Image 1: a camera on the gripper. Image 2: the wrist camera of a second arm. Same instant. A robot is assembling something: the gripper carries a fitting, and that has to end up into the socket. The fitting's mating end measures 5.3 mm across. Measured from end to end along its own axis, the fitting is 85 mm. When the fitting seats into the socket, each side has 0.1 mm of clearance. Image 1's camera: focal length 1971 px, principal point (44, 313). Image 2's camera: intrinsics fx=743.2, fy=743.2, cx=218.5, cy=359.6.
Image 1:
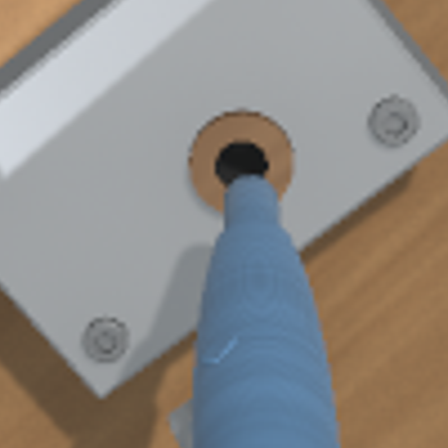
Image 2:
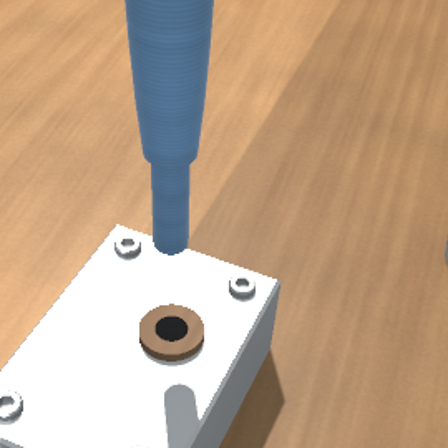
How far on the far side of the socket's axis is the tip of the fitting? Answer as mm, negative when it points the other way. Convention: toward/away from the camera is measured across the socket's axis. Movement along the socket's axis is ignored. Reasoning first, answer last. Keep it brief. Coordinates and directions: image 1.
Image 1: leading end at (250, 201), socket at (241, 165)
Image 2: leading end at (170, 243), socket at (171, 328)
Let g be the gap along the axis, d the offset away from image 1's camera, and s the offset to the right in image 1
s ≈ 0.8 mm
In image 1 it looks 3.4 mm out along the axis: 0.27 g + 0.96 d - 0.01 s = 3.4
In image 2 it looks 12.6 mm out along the axis: 0.65 g - 0.67 d + 0.36 s = 12.6
Solving: g = 17.5 mm, d = -1.4 mm
Answer: -1.4
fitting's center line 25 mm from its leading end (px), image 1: (255, 287)
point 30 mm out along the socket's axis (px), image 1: (245, 256)
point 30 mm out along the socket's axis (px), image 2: (170, 184)
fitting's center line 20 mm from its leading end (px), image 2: (170, 128)
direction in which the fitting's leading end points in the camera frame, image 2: [-0.05, 0.61, 0.79]
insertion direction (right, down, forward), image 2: [-0.05, 0.61, 0.79]
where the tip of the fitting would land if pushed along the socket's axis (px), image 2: (171, 321)
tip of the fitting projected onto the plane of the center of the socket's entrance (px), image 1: (247, 152)
